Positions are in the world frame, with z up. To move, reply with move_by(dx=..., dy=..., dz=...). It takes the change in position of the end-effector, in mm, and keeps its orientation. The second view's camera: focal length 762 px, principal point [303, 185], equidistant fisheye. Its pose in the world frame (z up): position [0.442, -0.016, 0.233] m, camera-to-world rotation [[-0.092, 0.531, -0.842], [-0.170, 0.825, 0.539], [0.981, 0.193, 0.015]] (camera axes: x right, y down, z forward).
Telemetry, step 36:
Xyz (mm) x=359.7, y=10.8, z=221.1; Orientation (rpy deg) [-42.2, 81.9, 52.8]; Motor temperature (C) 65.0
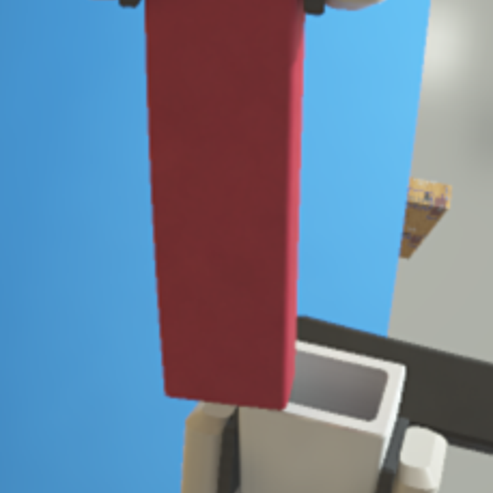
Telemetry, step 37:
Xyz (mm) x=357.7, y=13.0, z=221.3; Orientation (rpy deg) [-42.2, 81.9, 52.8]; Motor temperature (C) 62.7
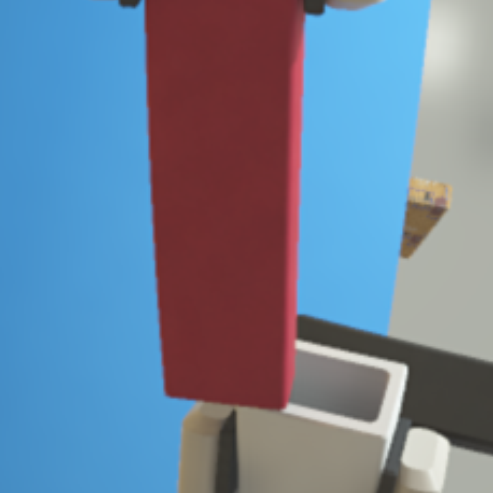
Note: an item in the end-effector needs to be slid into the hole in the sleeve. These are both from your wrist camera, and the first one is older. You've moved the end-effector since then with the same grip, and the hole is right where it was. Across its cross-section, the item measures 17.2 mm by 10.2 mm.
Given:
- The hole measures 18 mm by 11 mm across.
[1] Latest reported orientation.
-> [-42.2, 81.9, 52.8]

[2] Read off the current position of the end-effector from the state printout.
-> x=357.7, y=13.0, z=221.3

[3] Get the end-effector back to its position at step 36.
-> move_by(dx=2.0, dy=-2.2, dz=-0.2)
